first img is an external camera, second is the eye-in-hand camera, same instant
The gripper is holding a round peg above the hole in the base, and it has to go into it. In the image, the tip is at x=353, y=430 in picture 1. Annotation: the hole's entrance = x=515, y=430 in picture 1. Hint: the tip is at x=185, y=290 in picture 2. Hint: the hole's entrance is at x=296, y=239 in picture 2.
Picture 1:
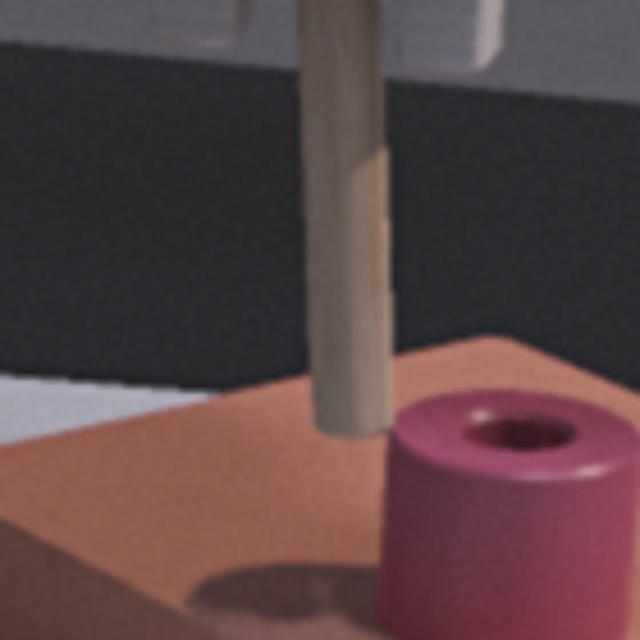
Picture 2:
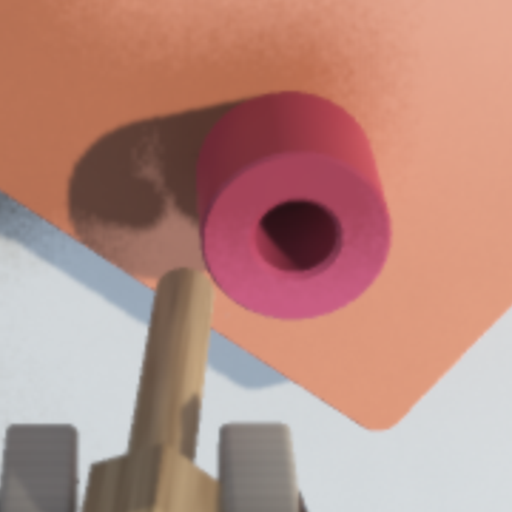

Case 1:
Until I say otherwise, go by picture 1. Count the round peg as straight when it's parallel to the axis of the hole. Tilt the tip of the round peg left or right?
Left

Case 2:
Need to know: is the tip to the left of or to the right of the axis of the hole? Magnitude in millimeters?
12.1 mm left

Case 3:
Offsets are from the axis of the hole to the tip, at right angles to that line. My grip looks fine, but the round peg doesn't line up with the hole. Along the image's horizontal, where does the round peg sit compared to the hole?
To the left of it.

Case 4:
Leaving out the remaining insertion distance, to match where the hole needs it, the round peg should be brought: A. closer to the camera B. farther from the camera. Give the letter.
B

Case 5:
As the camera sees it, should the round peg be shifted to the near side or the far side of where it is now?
the far side

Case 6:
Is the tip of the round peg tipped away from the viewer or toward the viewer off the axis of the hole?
toward
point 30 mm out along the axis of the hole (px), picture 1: x=542, y=45
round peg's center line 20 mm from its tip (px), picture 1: x=344, y=172
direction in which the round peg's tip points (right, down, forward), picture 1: [0.06, 0.94, 0.35]
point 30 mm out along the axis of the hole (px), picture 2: x=322, y=403
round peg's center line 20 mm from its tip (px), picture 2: x=169, y=395
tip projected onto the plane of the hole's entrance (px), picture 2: x=185, y=288
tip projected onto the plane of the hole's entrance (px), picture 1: x=353, y=435
